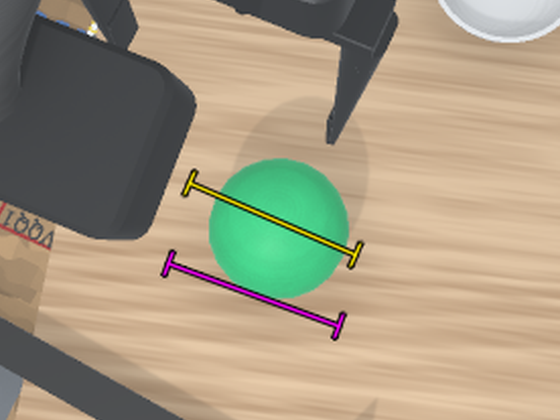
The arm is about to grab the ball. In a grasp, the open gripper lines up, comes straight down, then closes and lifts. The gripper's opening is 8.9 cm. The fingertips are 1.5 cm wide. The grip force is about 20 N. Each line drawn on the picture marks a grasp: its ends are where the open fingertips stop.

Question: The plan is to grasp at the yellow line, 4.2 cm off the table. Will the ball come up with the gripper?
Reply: Yes
